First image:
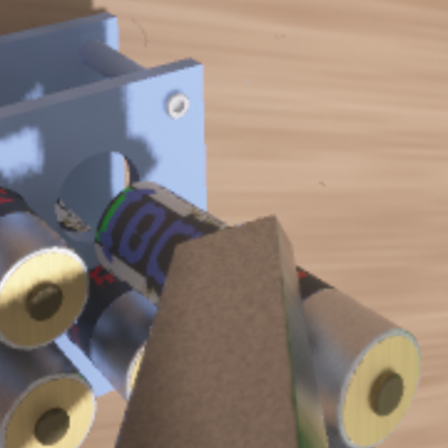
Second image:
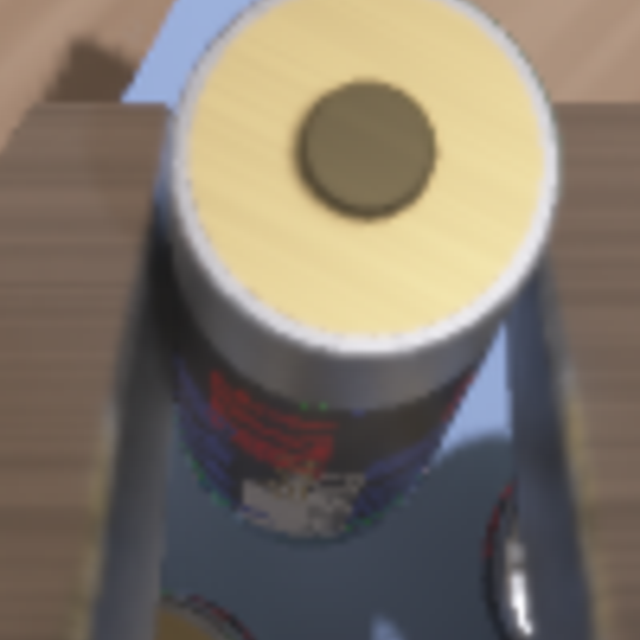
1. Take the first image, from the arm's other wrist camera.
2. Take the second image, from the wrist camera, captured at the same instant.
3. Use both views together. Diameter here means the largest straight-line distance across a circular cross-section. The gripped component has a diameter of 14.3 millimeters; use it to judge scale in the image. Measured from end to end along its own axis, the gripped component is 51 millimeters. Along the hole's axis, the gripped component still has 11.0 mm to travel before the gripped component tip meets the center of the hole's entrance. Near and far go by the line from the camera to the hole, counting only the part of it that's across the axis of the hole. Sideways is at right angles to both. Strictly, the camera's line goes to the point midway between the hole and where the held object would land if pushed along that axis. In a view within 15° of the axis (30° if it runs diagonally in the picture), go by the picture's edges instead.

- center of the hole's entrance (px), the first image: (99, 197)
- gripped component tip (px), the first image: (134, 226)
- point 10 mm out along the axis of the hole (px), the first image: (129, 223)
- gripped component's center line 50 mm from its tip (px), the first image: (382, 390)
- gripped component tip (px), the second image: (311, 391)
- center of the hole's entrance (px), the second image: (309, 407)
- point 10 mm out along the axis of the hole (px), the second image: (307, 394)
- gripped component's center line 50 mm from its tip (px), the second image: (366, 155)
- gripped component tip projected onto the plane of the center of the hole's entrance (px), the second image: (313, 406)
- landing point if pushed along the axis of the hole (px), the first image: (100, 197)
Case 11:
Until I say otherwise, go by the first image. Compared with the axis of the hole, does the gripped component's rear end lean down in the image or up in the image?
up
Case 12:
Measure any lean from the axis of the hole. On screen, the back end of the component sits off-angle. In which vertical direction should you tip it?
Down
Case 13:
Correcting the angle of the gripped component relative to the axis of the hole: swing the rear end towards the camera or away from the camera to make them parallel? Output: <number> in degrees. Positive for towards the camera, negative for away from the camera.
4
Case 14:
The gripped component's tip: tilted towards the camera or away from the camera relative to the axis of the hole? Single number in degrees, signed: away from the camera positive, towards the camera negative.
-4
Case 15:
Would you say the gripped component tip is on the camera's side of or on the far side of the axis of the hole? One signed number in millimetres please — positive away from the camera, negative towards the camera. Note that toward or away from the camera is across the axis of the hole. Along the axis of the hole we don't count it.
0.2
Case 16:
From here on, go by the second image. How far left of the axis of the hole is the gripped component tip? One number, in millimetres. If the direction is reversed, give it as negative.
-0.2
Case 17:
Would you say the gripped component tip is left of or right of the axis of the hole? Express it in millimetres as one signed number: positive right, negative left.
0.2
